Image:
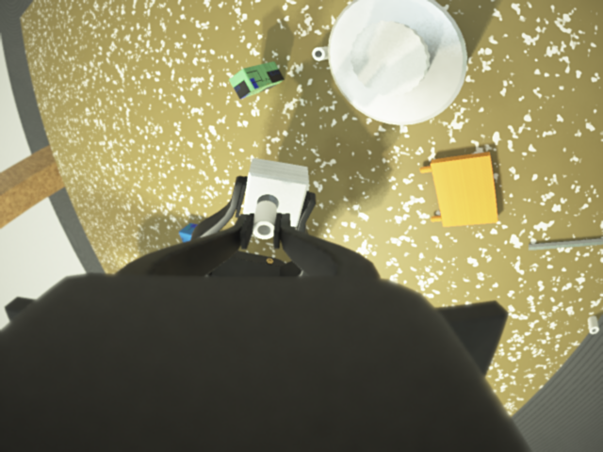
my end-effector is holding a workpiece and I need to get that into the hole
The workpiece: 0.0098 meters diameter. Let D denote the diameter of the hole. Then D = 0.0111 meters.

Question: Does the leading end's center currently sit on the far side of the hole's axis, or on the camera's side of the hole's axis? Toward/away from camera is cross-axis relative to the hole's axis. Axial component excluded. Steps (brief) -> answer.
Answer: Leading end at x=266, y=209, hole at x=267, y=203
Gap along the axis ≈ 10.5 mm
Pushed straight in, it lands at x=267, y=196
Its miss has a component of 6.7 px towards the camera
Scale that way ≈ 1.71 px/mm
Offset = 6.7 / 1.71 = 3.9 mm
Answer: Camera's side

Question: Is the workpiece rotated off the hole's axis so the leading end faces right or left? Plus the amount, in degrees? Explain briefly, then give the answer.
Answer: Leading end at x=266, y=209
10 mm back along its center line: x=264, y=223
If it were straight, that would be at x=264, y=223
The difference has a component of 0.1 px left
At about 2.34 px/mm, that's 0.1 / 2.34 = 0.0 mm
Its rear end leans asin(0.0 / 10) = 0° that way
Answer: 0°
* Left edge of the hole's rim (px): x=256, y=202
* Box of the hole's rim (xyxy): [256, 194, 279, 212]
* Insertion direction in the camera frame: [-0.03, -0.63, 0.77]
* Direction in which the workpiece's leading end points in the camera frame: [-0.03, -0.63, 0.78]
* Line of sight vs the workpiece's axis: 36°
